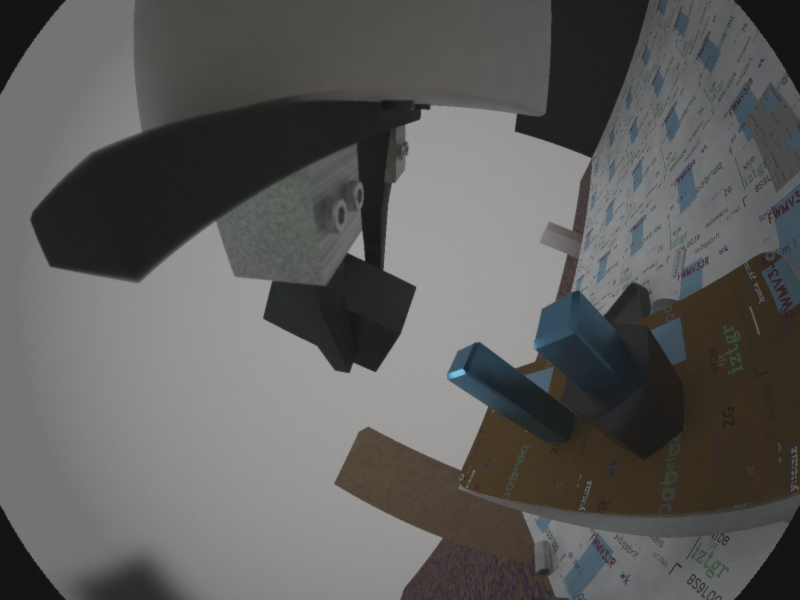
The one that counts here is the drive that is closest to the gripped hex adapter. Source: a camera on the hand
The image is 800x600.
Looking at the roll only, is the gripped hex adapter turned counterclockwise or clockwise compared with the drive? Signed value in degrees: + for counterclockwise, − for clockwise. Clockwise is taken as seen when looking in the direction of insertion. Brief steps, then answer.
Across its leading end, its midline runs from (377,369) to (406,290)
Matched to the drive, that would run from (376,369) to (406,289)
So it's rolled about 1° counterclockwise
Answer: 1
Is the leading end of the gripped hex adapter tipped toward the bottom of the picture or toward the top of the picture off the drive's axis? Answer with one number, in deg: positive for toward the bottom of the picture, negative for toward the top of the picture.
-10
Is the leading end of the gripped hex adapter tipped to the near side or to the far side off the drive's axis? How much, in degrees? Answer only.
4 degrees to the far side
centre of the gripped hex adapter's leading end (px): (392,326)
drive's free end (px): (460,359)
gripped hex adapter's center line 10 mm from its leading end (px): (363,313)
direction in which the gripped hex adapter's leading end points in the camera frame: [0.89, 0.43, 0.16]
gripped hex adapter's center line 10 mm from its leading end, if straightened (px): (366,308)
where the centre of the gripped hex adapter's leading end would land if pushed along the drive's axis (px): (454,370)
